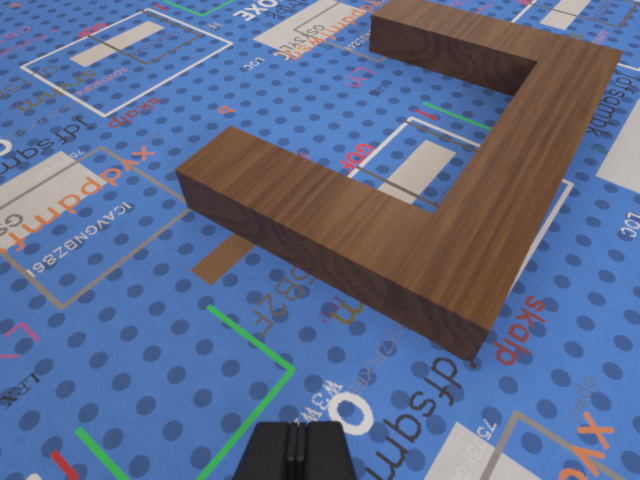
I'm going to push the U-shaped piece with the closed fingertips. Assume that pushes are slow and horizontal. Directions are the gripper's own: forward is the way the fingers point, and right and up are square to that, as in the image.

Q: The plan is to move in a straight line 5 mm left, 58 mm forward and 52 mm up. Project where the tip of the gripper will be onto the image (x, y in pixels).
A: [289, 208]

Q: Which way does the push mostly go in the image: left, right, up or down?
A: up

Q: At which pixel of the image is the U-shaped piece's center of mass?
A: [454, 133]

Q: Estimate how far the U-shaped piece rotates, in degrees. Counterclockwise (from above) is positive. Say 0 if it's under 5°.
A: -10

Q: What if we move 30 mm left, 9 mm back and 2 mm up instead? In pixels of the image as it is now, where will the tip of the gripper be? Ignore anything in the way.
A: [159, 468]

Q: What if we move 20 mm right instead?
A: [382, 447]
